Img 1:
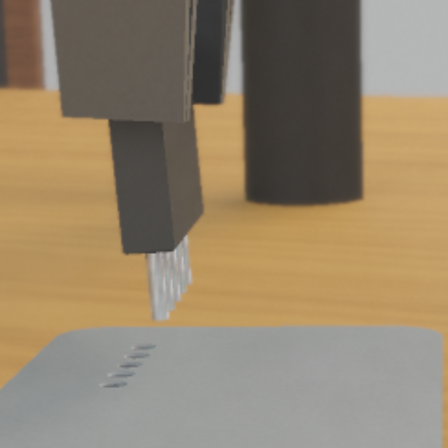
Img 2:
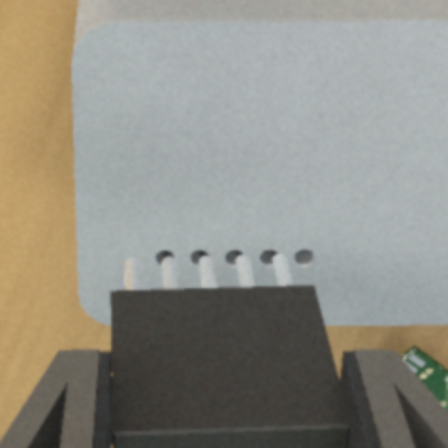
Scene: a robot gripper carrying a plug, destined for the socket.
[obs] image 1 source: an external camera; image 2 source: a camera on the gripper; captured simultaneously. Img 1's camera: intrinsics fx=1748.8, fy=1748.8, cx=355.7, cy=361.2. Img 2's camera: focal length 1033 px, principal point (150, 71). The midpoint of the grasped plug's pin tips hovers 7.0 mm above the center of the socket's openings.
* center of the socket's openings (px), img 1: (129, 364)
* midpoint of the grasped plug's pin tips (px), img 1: (172, 300)
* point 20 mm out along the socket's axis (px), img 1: (122, 200)
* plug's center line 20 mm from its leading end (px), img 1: (156, 138)
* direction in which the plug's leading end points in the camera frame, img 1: [0.08, 0.97, 0.24]
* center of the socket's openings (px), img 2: (234, 258)
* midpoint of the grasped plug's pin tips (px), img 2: (206, 261)
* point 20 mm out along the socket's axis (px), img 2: (248, 354)
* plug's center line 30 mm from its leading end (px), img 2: (229, 438)
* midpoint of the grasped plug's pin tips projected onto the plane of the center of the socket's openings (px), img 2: (202, 231)
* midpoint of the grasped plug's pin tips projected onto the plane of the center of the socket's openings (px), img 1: (174, 356)
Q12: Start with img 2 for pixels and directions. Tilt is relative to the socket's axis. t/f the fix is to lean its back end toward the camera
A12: true
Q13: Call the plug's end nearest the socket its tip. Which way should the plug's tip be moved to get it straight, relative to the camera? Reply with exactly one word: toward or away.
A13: away
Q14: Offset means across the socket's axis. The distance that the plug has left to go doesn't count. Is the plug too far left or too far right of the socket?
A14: left
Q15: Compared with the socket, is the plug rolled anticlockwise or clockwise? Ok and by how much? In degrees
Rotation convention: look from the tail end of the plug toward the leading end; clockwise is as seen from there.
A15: 0 deg
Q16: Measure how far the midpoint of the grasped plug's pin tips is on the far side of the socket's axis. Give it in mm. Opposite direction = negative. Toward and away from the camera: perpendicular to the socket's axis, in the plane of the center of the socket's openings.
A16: -5.5
